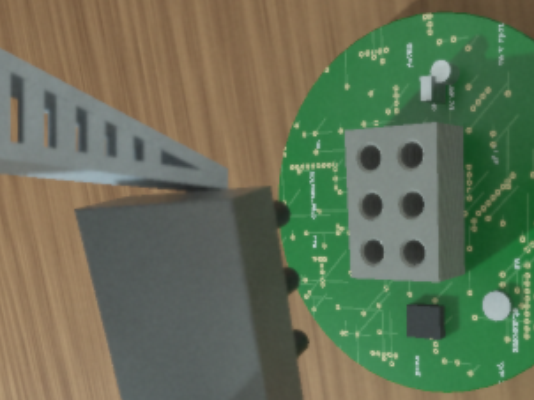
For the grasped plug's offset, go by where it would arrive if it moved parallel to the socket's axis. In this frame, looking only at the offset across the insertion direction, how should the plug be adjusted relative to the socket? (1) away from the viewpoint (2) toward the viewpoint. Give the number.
1

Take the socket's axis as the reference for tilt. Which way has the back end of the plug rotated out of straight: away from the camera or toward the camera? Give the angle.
Toward the camera, 14.8°

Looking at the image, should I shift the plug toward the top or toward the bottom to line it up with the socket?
Shift it toward the top of the image.

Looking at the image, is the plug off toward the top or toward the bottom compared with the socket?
It's off toward the bottom of the image.

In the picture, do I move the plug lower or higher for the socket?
Move it higher in the picture.

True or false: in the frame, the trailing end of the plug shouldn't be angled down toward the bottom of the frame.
True
